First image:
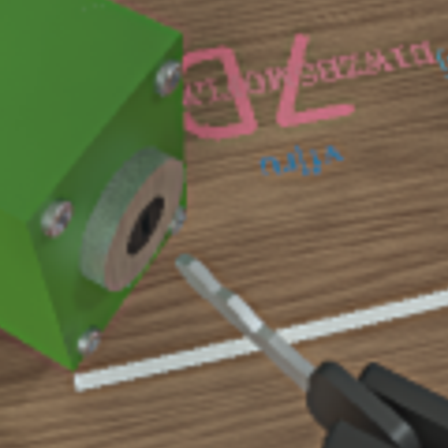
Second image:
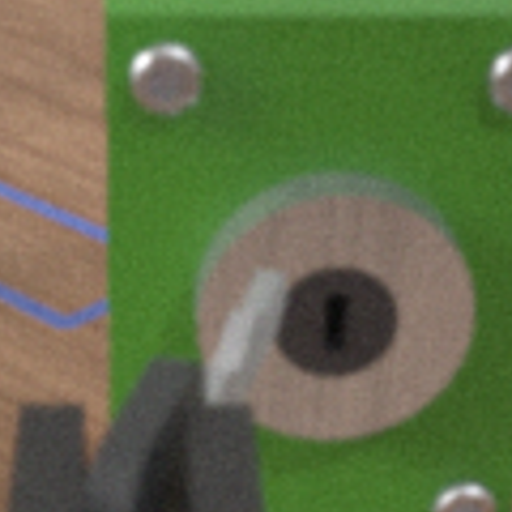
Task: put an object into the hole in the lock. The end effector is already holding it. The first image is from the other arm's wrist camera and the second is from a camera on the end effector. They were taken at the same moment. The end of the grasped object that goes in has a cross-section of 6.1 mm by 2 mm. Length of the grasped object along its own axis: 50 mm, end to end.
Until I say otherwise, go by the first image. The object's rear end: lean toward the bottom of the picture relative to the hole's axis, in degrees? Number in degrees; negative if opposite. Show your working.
Tip at [180, 259]
30 mm back along its center line: [312, 381]
If it were straight, that would be at [342, 345]
The difference has a component of 45.0 px toward the bottom of the picture
At about 6.43 px/mm, that's 45.0 / 6.43 = 7.0 mm
Its rear end leans asin(7.0 / 30) = 13° that way, so its tip points toward the top of the picture
Final answer: +13
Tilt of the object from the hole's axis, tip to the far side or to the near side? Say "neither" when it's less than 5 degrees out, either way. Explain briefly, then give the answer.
If it were straight, the object would be seen about 74° from end-on
It's seen about 66° from end-on
Its rear end leans 74 - 66 = 8° to the near side, so its tip points to the far side
Final answer: far side
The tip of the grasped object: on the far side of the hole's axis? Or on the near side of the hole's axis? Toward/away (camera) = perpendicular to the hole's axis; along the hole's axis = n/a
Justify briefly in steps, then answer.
The first image: tip at [180, 259], hole at [145, 225]
The second image: tip at [274, 283], hole at [335, 323]
Let g be the gap along the axis, d the offset away from the first image's camera, and s the offset downward in the first image
s ≈ 2.2 mm
In the first image it looks 7.5 mm out along the axis: 0.95 g + 0.32 d = 7.5
In the second image it looks -4.5 mm out along the axis: 0.49 g + 0.86 d + 0.15 s = -4.5
Solving: g = 12.1 mm, d = -12.5 mm
Final answer: near side
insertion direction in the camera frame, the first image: [-0.88, -0.45, 0.19]
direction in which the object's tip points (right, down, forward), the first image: [-0.71, -0.61, 0.35]
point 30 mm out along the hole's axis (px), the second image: [374, 505]
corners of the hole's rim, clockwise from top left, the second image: [325, 293], [350, 293], [345, 352], [321, 352]
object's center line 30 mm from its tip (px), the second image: [186, 457]
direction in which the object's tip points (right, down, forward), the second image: [0.28, -0.50, 0.82]
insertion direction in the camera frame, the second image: [0.00, -0.56, 0.83]
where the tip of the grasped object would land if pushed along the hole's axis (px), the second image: [265, 221]
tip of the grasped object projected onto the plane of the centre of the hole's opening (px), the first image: [118, 225]
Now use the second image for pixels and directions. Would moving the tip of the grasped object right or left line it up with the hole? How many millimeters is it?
right, 4.7 mm
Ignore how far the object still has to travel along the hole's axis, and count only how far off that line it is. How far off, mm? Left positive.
4.7 mm
